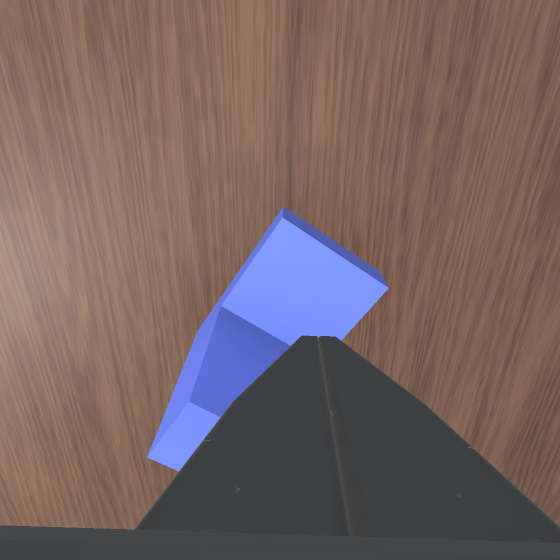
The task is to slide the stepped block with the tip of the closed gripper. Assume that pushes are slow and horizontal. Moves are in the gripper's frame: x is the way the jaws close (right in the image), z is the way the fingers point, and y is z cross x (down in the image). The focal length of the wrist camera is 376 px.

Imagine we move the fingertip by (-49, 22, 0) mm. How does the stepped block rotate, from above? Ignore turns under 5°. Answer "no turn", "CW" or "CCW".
CCW

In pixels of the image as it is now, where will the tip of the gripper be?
(162, 399)

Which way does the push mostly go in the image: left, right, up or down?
left
